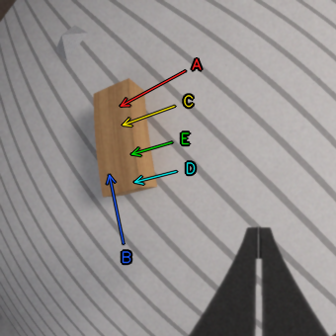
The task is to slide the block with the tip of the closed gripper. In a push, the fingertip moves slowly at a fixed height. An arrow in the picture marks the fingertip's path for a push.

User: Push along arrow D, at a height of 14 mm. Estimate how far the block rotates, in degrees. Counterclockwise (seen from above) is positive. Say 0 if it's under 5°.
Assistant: -20
